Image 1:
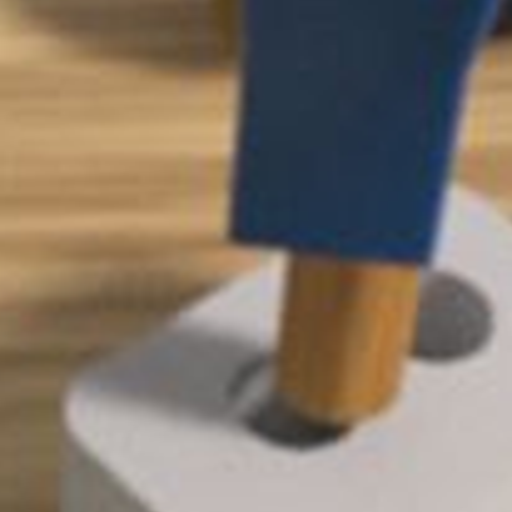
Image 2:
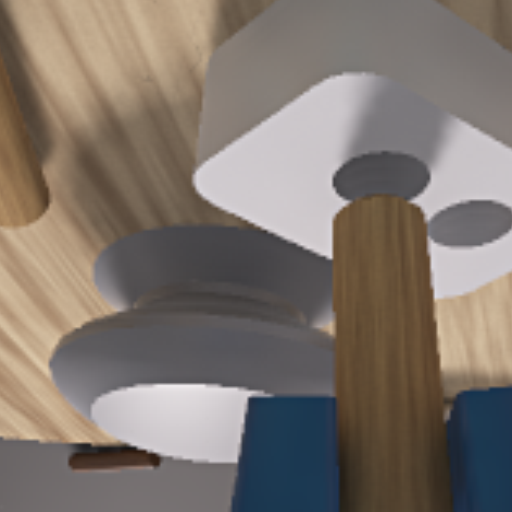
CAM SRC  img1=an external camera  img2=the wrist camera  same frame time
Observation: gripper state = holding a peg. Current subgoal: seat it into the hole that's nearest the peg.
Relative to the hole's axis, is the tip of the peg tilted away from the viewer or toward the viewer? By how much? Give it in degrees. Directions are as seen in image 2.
0 degrees

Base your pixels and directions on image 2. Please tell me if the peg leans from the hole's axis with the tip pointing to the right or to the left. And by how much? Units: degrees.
0 degrees

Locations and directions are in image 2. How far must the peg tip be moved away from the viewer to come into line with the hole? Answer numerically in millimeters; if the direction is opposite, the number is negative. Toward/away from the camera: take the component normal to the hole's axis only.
-3.5

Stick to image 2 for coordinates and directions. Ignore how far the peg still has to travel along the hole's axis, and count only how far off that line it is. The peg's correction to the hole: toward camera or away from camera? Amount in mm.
Toward camera, 3.5 mm.
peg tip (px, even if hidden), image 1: (335, 386)
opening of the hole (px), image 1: (296, 399)
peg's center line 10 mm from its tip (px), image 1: (346, 312)
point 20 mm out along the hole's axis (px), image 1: (316, 248)
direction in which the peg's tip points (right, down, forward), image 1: [-0.06, 0.62, 0.78]
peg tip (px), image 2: (378, 212)
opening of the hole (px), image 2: (381, 180)
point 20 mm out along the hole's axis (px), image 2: (389, 310)
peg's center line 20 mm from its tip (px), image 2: (386, 344)
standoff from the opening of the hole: 2.9 mm
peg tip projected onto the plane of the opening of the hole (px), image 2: (377, 195)
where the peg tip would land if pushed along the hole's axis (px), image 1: (332, 407)
